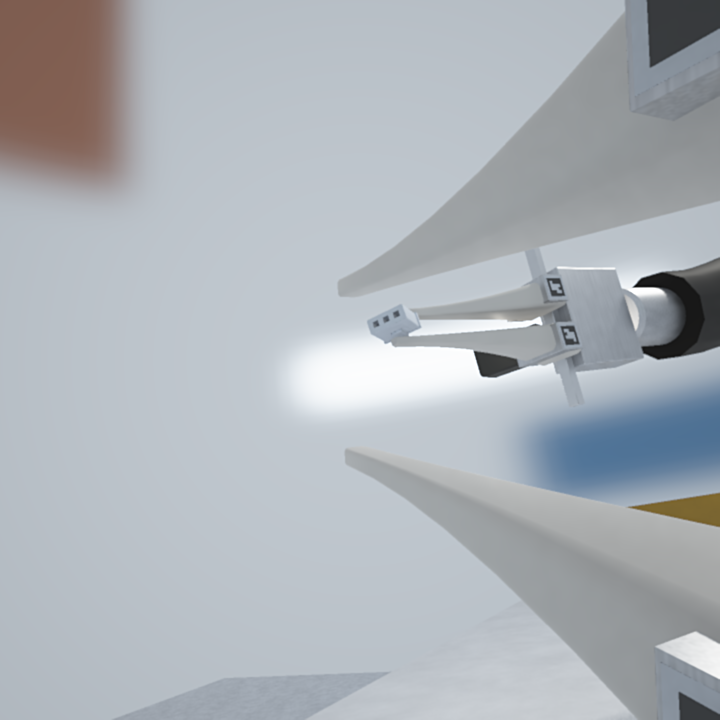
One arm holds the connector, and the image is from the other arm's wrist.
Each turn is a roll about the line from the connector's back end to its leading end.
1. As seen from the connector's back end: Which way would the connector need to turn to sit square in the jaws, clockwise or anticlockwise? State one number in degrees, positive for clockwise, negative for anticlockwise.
-8
